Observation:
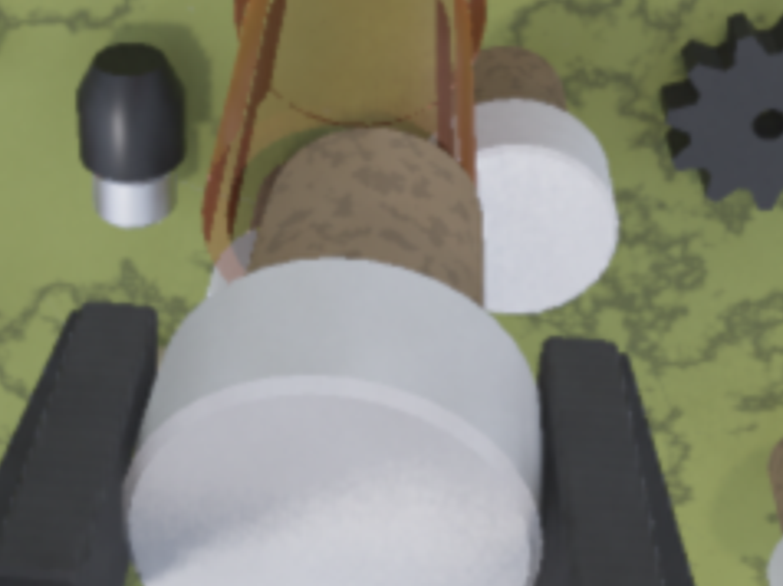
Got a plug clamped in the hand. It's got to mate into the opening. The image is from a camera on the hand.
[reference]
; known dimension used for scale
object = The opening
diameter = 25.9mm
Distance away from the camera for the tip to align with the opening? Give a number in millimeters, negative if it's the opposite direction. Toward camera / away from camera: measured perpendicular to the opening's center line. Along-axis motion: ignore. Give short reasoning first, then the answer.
Tip at (375, 220), opening at (340, 224)
Gap along the axis ≈ 4.6 mm
Pushed straight in, it lands at (377, 196)
Its miss has a component of 30.7 px toward the camera
Scale that way ≈ 7.42 px/mm
Offset = 30.7 / 7.42 = 4.1 mm
Answer: +4.1
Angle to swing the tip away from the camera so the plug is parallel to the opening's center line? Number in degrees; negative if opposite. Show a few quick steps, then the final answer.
If it were straight, the plug would be seen about 35° from end-on
It's seen about 35° from end-on
Its back end leans 35 - 35 = 0°
Answer: 0
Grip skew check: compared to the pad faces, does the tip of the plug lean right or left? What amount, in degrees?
3° right
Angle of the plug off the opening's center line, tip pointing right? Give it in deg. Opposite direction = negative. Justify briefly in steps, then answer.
Tip at (375, 220)
30 mm back along its center line: (348, 408)
If it were straight, that would be at (365, 407)
The difference has a component of 17.0 px left
At about 10.96 px/mm, that's 17.0 / 10.96 = 1.6 mm
Its back end leans asin(1.6 / 30) = 3° that way, so its tip points right
Answer: +3
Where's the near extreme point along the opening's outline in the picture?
(347, 126)
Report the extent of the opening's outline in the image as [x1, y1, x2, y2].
[226, 126, 454, 315]
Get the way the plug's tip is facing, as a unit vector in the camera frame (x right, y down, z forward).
[0.08, -0.50, 0.86]
